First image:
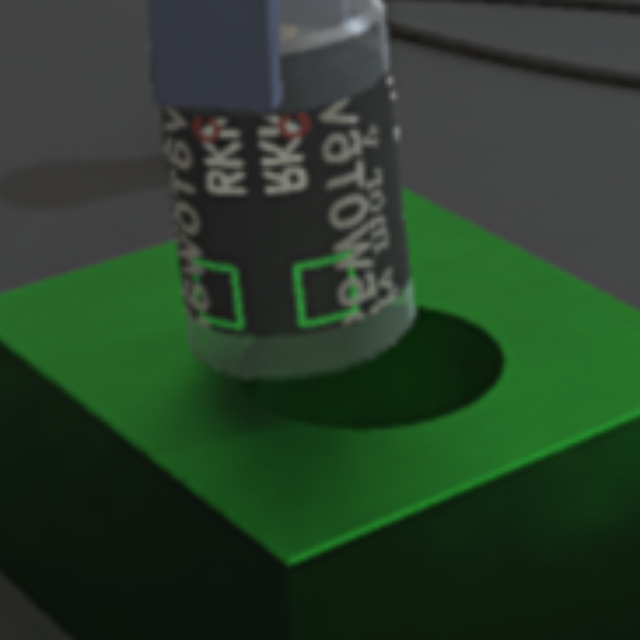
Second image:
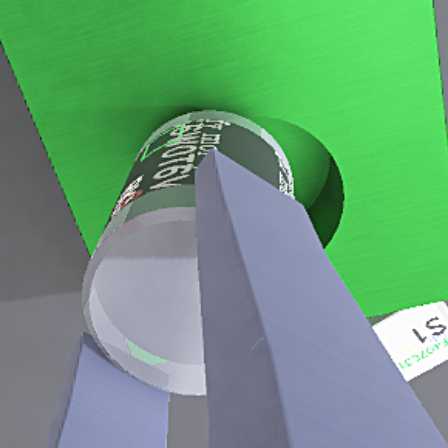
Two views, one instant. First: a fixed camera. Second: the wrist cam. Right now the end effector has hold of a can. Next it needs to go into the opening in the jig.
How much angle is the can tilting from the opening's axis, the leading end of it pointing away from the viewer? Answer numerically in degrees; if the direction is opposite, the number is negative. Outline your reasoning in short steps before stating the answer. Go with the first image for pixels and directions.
If it were straight, the can would be seen about 64° from end-on
It's seen about 65° from end-on
Its tail end leans 65 - 64 = 1° away from the viewer, so its leading end points toward the viewer
So: -1

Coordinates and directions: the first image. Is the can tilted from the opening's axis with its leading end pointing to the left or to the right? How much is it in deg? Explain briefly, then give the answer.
Leading end at (303, 332)
30 mm back along its center line: (287, 195)
If it were straight, that would be at (300, 195)
The difference has a component of 13.1 px to the left
At about 4.99 px/mm, that's 13.1 / 4.99 = 2.6 mm
Its tail end leans asin(2.6 / 30) = 5° that way, so its leading end points to the right
So: 5° right

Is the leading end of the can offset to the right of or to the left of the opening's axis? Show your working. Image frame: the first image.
Leading end at (303, 332), opening at (372, 363)
Gap along the axis ≈ 5.6 mm
Pushed straight in, it lands at (303, 357)
Its miss has a component of 68.7 px to the left
Scale that way ≈ 4.9 px/mm
Offset = 68.7 / 4.9 = 14.0 mm
So: Left

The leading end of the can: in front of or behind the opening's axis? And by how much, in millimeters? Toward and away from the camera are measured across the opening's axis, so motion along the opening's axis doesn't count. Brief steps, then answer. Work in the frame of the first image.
The first image: leading end at (303, 332), opening at (372, 363)
The second image: leading end at (212, 188), opening at (252, 204)
Let g be the gap along the axis, d the offset away from the first image's camera, and s the offset to the right in the first image
s ≈ -14.0 mm
In the first image it looks 6.7 mm out along the axis: 0.89 g + 0.46 d + 0.01 s = 6.7
In the second image it looks -6.1 mm out along the axis: 0.44 g - 0.81 d + 0.39 s = -6.1
Solving: g = 5.7 mm, d = 3.9 mm
So: 3.9 mm behind
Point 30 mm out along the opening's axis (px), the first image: (370, 227)
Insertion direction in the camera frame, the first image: [-0.02, 0.97, 0.24]
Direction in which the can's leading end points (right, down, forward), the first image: [0.07, 0.97, 0.22]
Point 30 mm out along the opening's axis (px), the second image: (258, 254)
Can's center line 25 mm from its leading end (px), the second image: (205, 224)
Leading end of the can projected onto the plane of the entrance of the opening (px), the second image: (212, 179)
